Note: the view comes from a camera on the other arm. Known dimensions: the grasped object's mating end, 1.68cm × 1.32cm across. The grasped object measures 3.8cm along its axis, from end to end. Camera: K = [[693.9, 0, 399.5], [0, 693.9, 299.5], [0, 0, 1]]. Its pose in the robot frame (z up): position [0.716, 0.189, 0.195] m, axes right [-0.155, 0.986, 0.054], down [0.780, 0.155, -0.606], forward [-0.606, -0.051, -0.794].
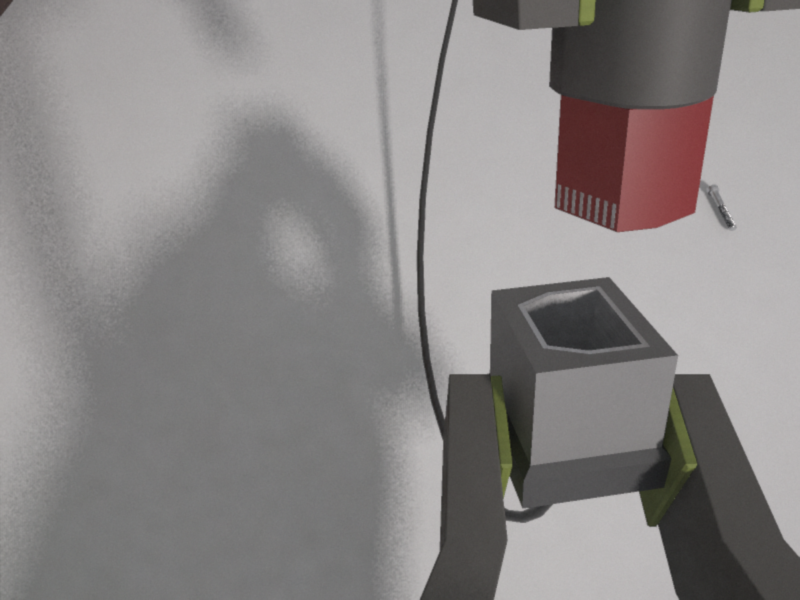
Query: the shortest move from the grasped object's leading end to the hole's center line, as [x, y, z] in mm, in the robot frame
[-0.6, -4.0, -0.9]

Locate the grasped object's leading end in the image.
(616, 209)

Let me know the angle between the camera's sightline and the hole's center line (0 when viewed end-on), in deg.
58.8

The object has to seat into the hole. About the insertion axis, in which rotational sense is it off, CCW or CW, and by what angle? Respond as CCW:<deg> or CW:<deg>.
CCW:25.4

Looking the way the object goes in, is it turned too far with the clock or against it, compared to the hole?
Against it

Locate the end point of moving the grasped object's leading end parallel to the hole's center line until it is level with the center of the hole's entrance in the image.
(603, 323)

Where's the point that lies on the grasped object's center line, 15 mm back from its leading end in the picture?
(626, 105)

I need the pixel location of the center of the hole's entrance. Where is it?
(576, 320)

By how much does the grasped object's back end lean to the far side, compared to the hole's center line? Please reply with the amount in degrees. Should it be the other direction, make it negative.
+1.0

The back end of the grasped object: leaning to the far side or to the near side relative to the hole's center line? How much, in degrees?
1.0 degrees to the far side

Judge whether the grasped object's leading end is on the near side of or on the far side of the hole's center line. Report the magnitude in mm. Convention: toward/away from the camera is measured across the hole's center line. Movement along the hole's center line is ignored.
0.3 mm to the near side

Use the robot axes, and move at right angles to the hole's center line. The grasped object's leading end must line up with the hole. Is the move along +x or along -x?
-x

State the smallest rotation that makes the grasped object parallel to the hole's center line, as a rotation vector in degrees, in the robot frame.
[0, 1, 0]
